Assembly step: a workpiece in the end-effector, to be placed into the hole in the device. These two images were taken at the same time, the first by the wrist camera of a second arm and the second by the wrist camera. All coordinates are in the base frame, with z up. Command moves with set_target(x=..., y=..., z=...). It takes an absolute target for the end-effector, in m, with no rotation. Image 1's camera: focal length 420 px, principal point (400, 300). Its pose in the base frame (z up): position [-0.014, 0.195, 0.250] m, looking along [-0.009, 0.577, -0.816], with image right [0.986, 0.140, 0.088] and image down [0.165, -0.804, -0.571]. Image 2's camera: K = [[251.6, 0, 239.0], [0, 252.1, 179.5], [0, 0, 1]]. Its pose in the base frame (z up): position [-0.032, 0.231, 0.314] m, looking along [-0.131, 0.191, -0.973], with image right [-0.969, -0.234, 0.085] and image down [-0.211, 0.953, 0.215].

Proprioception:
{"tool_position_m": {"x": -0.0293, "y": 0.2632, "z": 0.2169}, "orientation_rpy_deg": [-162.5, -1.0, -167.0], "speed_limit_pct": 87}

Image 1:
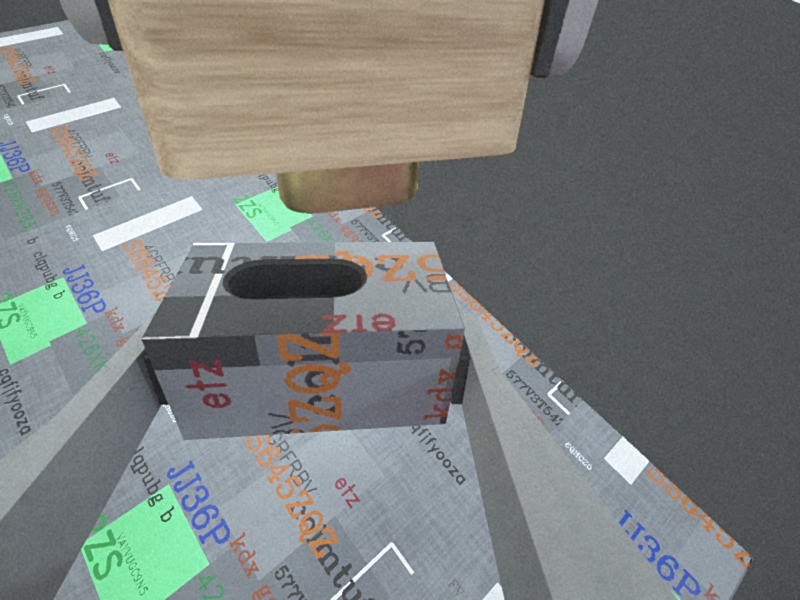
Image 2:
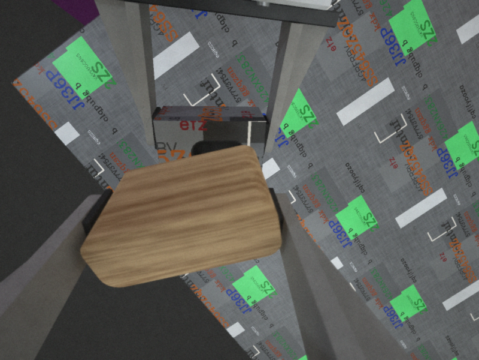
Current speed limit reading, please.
87%
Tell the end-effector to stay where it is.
set_target(x=-0.0293, y=0.2632, z=0.2169)
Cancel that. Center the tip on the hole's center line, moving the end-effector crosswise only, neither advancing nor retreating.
set_target(x=-0.0405, y=0.2609, z=0.2168)
